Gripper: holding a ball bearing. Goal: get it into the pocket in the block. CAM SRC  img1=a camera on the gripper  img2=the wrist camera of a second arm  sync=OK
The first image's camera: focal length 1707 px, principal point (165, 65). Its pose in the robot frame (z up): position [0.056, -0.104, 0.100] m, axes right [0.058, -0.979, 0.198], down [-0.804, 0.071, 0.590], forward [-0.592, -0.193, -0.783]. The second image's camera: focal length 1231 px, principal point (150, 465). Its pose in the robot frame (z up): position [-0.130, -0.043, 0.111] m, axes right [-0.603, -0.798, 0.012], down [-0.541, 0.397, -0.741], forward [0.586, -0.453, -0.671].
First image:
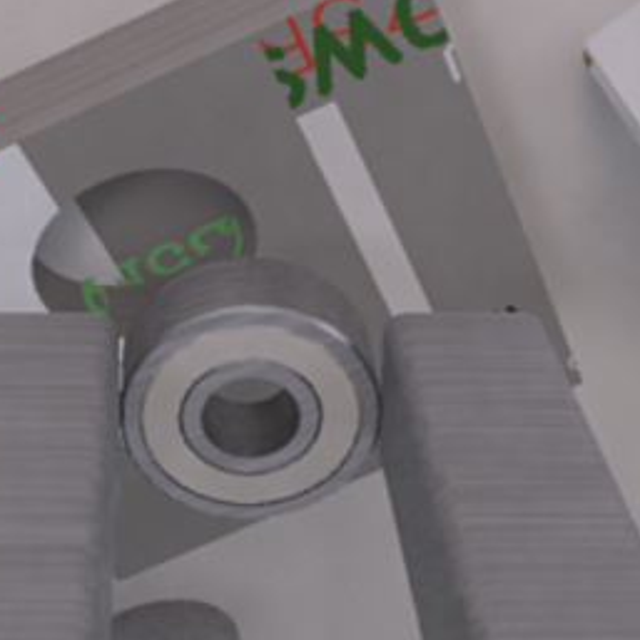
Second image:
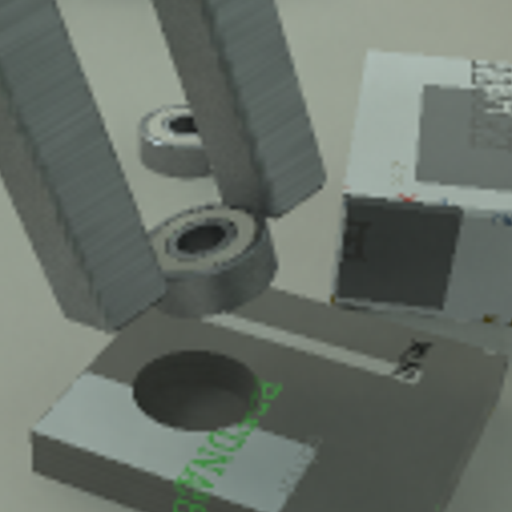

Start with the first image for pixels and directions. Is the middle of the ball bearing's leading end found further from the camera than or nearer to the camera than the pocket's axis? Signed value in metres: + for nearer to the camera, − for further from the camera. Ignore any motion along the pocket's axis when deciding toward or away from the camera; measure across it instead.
0.0017
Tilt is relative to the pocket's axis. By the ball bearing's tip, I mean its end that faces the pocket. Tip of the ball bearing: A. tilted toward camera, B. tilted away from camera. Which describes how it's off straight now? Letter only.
B
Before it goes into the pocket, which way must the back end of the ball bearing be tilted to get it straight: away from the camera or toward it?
The back end must be tilted 14° away from the camera.
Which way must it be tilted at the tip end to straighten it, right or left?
left
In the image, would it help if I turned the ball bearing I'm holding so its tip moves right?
No
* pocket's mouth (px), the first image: (145, 256)
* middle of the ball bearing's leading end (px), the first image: (246, 363)
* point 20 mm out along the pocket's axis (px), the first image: (202, 460)
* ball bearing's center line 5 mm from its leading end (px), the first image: (250, 408)
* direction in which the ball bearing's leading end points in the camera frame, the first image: [0.00, -0.43, 0.90]
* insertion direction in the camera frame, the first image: [-0.20, -0.59, 0.78]
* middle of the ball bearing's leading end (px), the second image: (212, 278)
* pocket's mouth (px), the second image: (197, 389)
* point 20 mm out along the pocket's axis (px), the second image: (203, 262)
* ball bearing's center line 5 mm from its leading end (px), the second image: (202, 245)
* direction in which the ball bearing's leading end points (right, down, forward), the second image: [0.26, 0.73, 0.63]
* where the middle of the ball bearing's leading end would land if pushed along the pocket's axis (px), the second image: (207, 367)
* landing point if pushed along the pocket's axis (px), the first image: (201, 223)
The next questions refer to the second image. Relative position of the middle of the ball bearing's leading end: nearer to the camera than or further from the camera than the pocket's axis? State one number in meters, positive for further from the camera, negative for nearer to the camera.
0.0049
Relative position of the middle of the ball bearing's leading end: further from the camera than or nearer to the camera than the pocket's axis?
further
